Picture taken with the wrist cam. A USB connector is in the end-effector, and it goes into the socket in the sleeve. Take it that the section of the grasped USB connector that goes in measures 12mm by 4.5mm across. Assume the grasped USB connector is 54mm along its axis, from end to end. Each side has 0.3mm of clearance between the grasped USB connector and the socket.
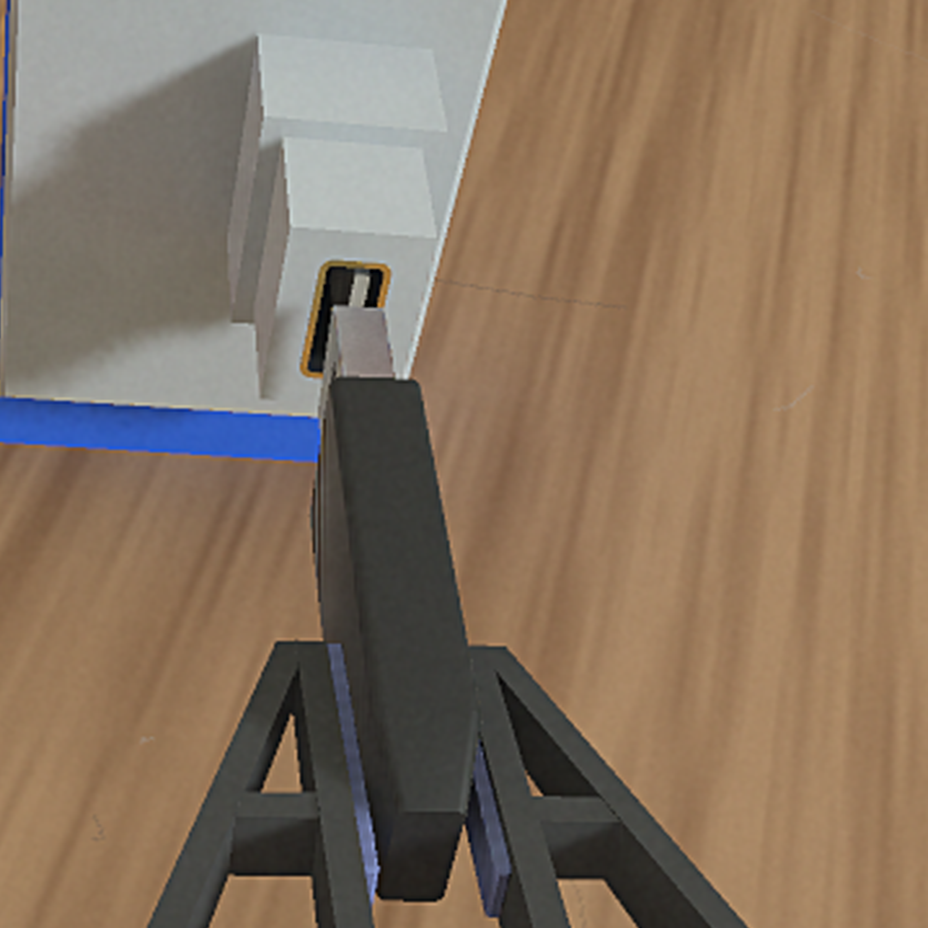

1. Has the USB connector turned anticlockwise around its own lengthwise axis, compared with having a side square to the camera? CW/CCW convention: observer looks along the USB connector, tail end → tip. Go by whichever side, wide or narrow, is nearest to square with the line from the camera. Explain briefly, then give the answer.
Across its tip, its midline runs from (324, 359) to (375, 361)
Square to the camera, that would run from (324, 364) to (375, 356)
So it's rolled about 14° clockwise
So: no

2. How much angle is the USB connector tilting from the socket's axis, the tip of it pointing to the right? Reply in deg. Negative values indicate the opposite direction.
-1

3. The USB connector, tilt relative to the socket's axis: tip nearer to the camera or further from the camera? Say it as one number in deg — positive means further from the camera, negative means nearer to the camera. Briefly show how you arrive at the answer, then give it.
If it were straight, the USB connector would be seen about 43° from end-on
It's seen about 38° from end-on
Its tail end leans 43 - 38 = 5° nearer to the camera, so its tip points further from the camera
So: 5
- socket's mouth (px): (344, 322)
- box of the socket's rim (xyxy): [305, 265, 385, 375]
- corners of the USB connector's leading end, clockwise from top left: (332, 304), (384, 306), (366, 413), (317, 412)
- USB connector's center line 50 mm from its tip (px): (414, 814)
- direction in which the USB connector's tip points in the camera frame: [-0.04, -0.69, 0.72]
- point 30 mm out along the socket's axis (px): (372, 572)
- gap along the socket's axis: 5.2 mm
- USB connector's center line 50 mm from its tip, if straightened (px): (404, 845)
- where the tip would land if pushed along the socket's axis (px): (345, 321)
